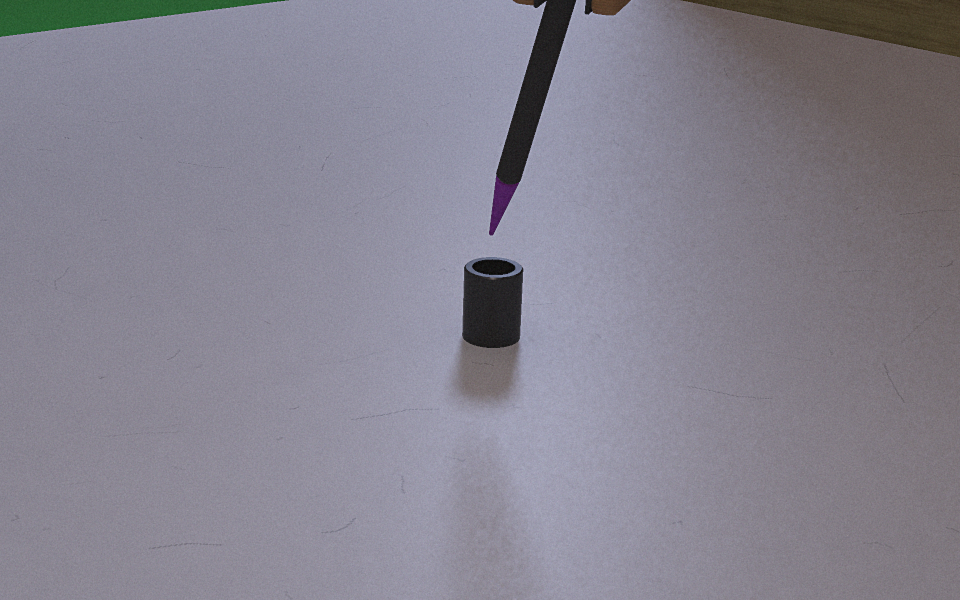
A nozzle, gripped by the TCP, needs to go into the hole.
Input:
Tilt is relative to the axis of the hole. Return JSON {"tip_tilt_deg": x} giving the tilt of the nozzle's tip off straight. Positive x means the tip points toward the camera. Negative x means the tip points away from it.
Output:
{"tip_tilt_deg": -17}
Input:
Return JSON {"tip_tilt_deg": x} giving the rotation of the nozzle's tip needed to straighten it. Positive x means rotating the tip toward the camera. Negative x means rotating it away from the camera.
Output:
{"tip_tilt_deg": 17}
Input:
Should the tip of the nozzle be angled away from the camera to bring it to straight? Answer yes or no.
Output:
no
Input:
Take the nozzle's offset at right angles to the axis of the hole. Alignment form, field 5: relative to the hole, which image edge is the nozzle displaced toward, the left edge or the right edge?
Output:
Left edge
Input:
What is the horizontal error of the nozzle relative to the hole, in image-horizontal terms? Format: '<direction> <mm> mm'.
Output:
left 1 mm
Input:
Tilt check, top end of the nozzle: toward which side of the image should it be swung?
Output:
Left
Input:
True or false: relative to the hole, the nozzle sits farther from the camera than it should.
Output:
False
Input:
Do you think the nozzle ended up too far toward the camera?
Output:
Yes
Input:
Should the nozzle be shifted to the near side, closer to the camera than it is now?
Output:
No
